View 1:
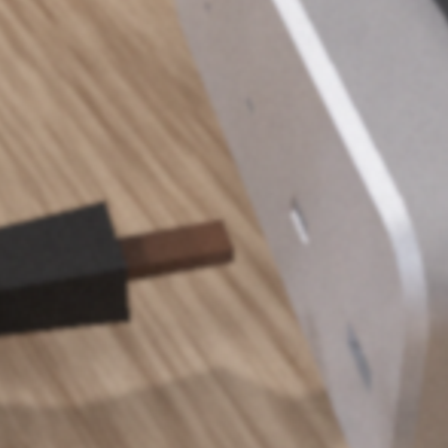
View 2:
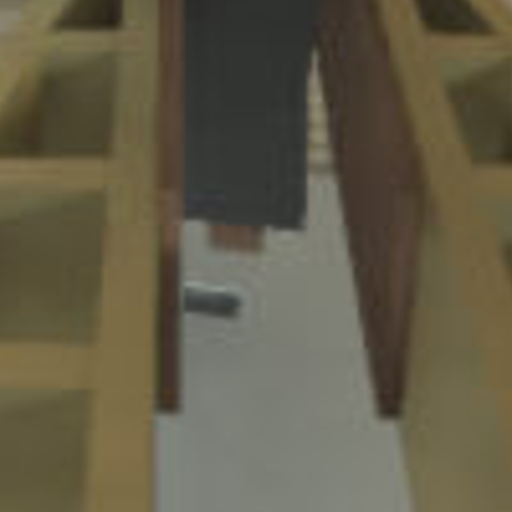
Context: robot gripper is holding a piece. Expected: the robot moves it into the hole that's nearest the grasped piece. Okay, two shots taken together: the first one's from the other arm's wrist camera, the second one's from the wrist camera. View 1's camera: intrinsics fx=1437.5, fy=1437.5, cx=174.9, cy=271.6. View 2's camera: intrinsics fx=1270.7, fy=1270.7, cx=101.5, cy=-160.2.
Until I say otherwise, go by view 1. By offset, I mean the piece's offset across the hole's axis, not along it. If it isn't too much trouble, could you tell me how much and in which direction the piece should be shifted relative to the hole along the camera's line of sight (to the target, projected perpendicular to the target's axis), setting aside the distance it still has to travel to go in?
3.9 mm toward the camera

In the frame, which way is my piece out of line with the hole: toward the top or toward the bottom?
bottom

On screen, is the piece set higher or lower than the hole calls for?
lower
